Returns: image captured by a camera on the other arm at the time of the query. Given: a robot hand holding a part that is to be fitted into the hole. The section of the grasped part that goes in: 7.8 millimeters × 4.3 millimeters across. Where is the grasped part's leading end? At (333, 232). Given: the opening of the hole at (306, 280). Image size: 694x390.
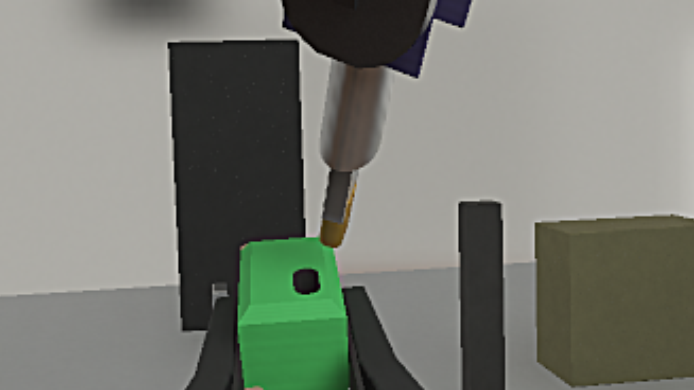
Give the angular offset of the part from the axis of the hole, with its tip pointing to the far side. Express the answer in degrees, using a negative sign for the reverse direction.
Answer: 16
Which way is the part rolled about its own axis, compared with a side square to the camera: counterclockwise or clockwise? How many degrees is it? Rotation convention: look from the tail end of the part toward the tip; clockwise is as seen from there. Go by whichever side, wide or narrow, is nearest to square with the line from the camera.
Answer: 7° clockwise
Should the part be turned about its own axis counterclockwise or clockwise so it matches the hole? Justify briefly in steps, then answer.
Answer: Across its tip, its midline runs from (322, 229) to (344, 236)
Matched to the hole, that would run from (321, 232) to (344, 233)
So it's rolled about 20° clockwise
Final answer: counterclockwise
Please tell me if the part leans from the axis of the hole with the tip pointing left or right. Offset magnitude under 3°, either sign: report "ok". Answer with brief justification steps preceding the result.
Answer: Tip at (333, 232)
30 mm back along its center line: (358, 96)
If it were straight, that would be at (325, 73)
The difference has a component of 29.3 px right
At about 6.33 px/mm, that's 29.3 / 6.33 = 4.6 mm
Its tail end leans asin(4.6 / 30) = 9° that way, so its tip points left
Final answer: left
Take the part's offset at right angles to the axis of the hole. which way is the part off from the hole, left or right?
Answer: right
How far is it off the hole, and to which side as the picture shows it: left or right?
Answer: 5.5 mm to the right
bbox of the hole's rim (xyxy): [293, 268, 319, 293]
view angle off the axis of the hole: 56°
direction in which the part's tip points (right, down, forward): [-0.08, 0.77, 0.63]
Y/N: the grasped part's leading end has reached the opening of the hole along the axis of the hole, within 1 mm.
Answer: no
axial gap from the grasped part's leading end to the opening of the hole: 9.6 mm
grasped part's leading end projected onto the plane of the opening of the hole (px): (335, 277)
